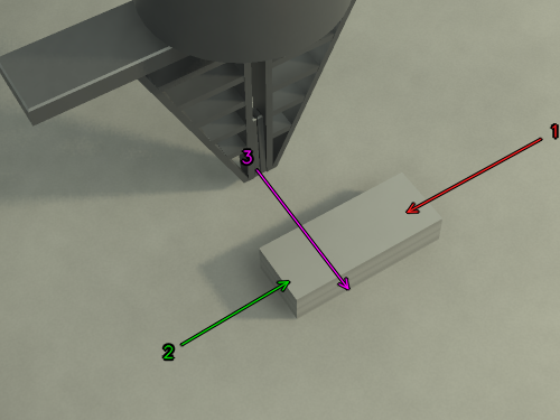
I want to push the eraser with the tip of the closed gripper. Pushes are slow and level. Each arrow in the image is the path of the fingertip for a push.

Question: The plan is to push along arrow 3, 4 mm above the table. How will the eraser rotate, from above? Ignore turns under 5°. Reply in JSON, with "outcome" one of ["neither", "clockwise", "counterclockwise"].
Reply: {"outcome": "counterclockwise"}
